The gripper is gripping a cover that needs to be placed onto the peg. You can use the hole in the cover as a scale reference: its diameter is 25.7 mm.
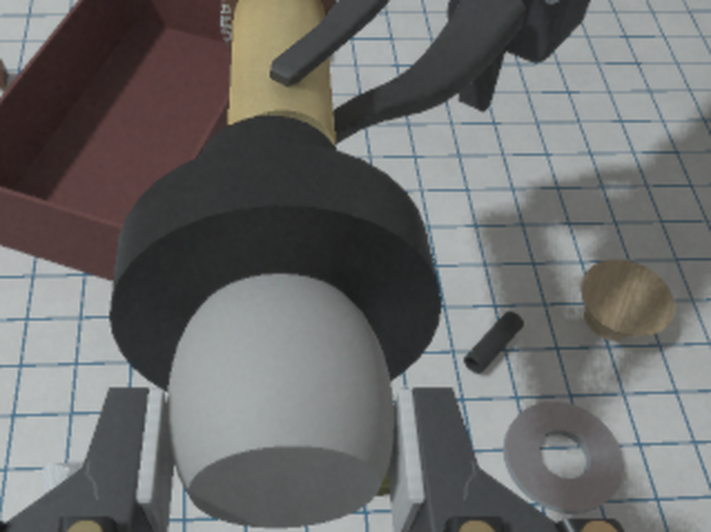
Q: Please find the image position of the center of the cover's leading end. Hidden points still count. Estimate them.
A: (269, 178)
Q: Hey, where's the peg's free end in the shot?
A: (281, 156)
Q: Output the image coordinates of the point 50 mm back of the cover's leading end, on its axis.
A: (279, 391)
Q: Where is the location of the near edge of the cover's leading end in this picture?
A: (268, 114)
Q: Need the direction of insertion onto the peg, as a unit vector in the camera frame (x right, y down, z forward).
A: [-0.01, -0.84, 0.54]
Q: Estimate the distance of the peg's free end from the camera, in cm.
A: 15.8 cm
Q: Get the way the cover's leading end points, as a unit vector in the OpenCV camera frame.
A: [-0.04, -0.82, 0.57]
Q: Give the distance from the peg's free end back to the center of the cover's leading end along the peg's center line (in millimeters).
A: 15.1 mm
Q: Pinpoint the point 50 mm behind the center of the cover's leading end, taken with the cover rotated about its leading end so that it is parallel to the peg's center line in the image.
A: (269, 397)
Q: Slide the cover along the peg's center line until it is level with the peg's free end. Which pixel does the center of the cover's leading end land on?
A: (269, 127)
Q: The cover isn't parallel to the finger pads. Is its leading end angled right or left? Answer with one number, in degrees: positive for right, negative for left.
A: -2
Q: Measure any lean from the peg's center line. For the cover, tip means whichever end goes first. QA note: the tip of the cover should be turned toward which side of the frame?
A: Right
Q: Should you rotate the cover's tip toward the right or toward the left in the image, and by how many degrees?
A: Toward the right, 2°
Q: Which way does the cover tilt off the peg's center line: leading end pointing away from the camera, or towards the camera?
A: Away
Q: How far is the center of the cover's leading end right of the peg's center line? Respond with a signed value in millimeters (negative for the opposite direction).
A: -2.6
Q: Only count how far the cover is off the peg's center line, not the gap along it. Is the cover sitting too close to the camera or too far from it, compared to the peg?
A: Too close
